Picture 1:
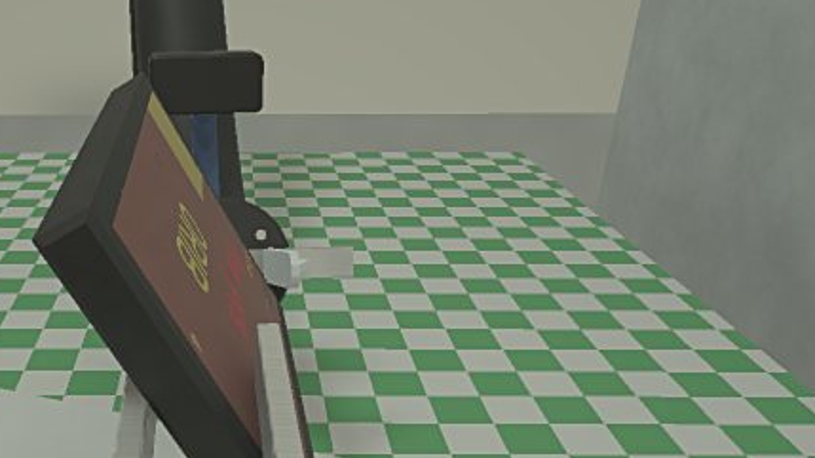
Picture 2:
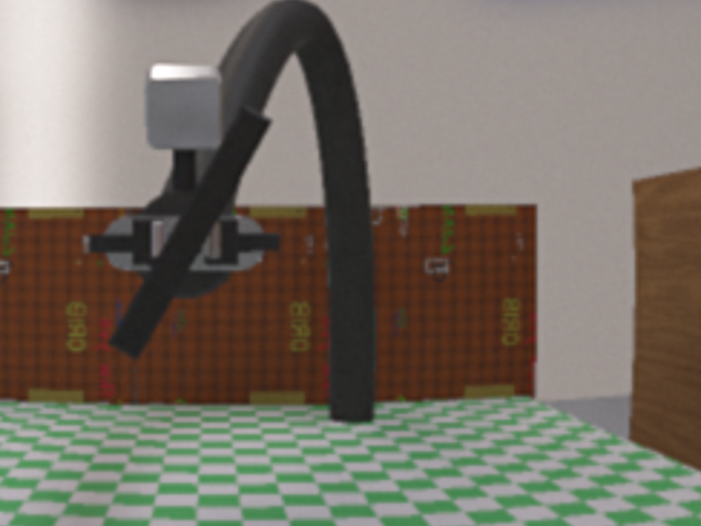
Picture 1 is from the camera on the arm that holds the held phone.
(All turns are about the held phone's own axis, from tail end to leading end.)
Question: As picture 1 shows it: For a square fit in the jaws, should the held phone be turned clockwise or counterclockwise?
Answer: Clockwise
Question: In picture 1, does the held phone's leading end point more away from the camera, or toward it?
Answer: Away
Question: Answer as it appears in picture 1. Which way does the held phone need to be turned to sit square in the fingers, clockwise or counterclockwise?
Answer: Clockwise
